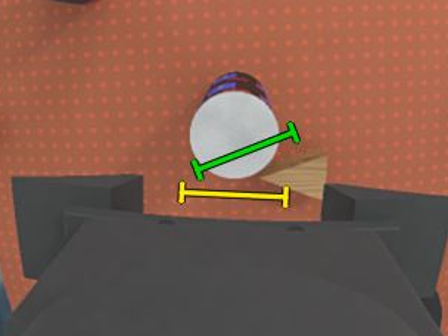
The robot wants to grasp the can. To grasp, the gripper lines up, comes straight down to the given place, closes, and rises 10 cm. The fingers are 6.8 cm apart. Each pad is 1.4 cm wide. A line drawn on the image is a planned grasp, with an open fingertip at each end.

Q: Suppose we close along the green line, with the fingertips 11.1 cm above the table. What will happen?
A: It's held firmly, and lifts cleanly.
